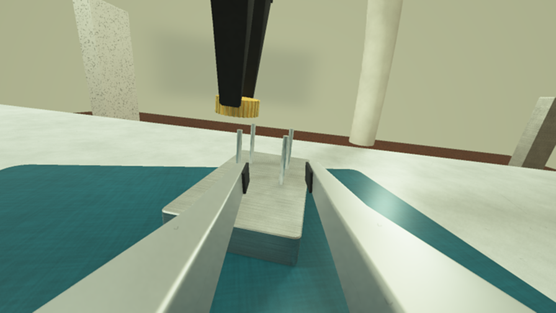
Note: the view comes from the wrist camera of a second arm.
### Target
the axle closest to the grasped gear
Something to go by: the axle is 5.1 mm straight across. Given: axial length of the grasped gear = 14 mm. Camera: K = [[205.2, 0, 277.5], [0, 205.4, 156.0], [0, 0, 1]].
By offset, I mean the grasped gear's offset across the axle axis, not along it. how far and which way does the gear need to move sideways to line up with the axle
3 mm right

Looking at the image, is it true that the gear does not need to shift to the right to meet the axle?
No
